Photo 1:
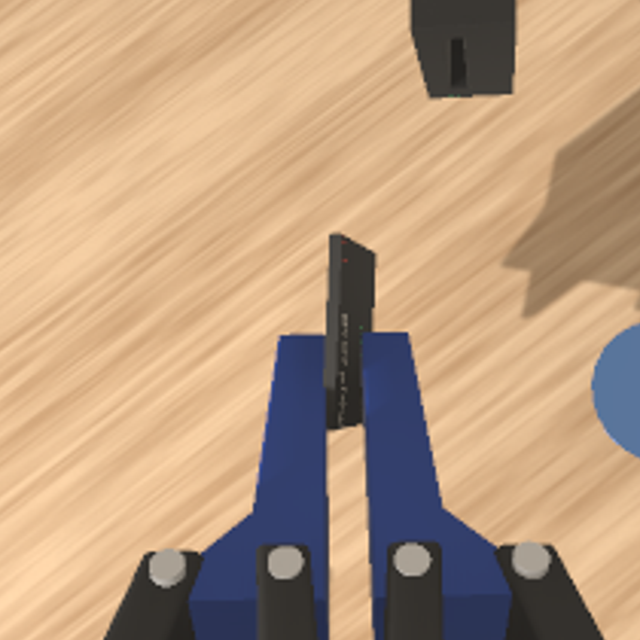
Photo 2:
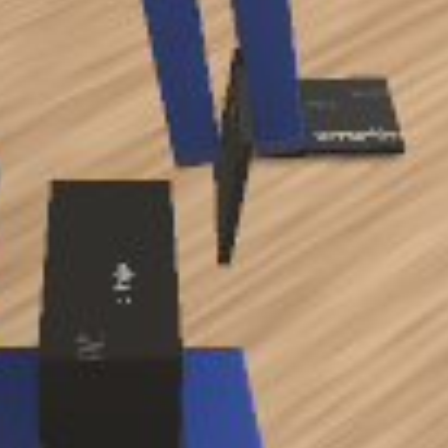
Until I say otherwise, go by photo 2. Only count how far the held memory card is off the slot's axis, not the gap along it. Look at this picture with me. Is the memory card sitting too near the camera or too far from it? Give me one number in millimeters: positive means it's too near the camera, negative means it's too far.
-7.8 mm

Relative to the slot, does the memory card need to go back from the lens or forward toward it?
Forward toward the lens, 7.8 mm.

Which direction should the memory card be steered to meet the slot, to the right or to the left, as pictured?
It should be steered to the left.

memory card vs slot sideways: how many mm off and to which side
17.7 mm, right

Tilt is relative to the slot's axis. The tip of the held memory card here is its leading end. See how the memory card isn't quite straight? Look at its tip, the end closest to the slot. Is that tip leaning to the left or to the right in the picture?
Left

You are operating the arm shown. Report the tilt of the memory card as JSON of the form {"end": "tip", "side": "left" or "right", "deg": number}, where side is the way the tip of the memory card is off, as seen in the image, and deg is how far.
{"end": "tip", "side": "left", "deg": 2}

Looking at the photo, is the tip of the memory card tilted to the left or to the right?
To the left.
